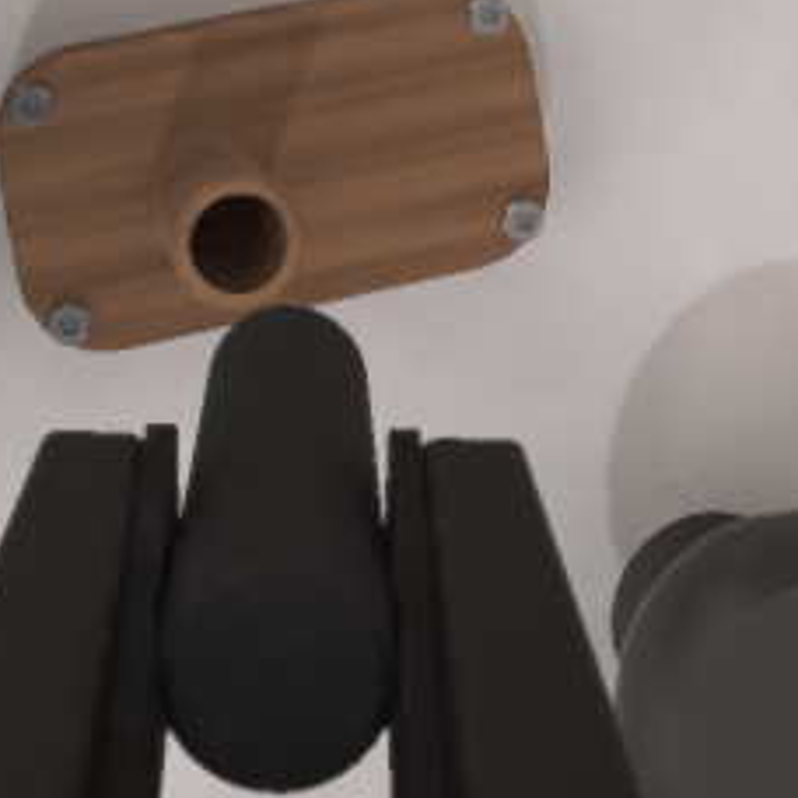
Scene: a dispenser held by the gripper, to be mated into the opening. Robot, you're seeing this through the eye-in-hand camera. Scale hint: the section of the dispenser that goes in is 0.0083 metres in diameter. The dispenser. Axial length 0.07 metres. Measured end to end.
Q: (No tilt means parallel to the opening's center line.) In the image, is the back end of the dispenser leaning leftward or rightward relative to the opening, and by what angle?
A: Leftward, 11°
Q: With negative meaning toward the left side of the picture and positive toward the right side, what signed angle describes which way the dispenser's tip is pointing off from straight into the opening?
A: +11°
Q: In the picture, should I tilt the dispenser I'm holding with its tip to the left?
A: Yes
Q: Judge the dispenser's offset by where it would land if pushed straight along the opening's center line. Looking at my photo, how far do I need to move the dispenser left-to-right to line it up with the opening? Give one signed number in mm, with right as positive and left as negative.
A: -0.6 mm
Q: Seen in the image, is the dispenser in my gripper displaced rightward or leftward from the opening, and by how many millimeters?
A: Rightward, 0.6 mm
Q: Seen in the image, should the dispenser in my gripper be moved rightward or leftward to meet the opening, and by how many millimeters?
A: Leftward, 0.6 mm
